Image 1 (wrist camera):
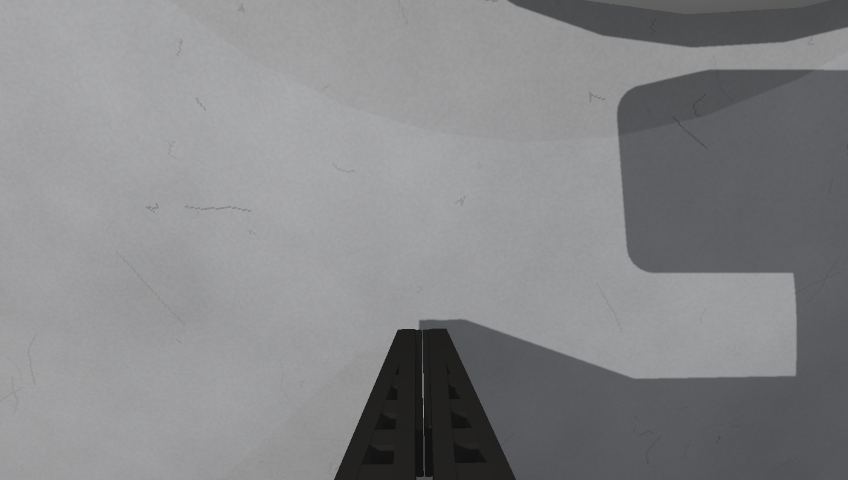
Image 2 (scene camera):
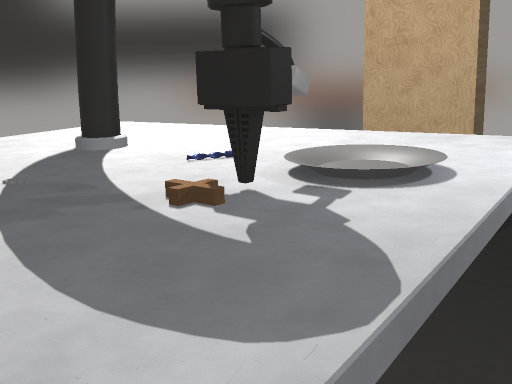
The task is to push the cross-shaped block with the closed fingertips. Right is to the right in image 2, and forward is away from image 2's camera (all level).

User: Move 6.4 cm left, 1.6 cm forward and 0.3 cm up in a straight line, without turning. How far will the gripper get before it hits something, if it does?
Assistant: All the way
